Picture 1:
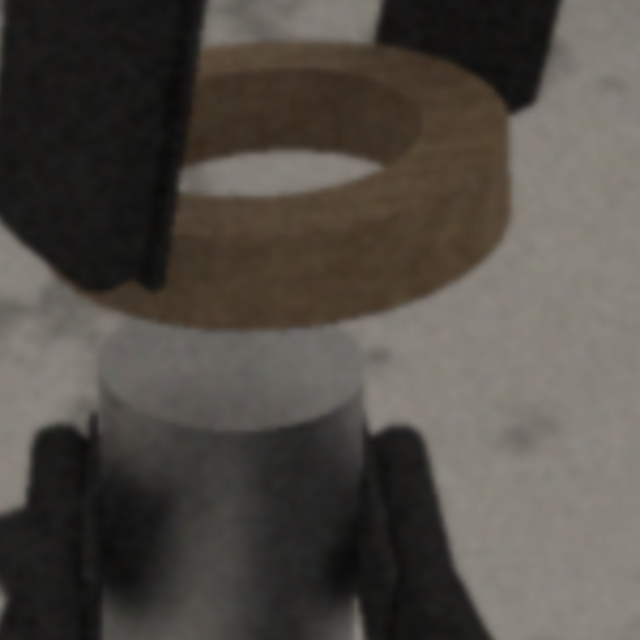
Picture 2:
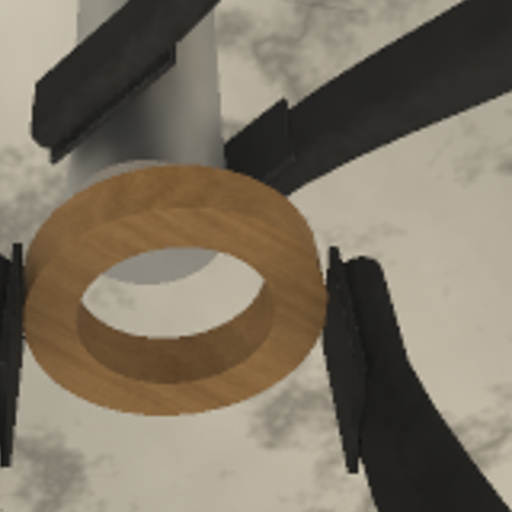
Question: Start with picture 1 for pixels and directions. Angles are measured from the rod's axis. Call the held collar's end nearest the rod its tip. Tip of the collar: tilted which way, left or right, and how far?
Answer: 5.0° to the right
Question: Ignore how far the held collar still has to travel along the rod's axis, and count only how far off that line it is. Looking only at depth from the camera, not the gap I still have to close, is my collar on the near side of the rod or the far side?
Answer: It's on the near side.
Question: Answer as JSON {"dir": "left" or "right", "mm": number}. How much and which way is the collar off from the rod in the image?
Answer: {"dir": "right", "mm": 2.6}
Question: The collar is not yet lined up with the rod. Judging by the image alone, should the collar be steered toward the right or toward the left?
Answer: Toward the left
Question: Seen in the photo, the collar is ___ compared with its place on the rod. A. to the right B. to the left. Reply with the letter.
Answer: A
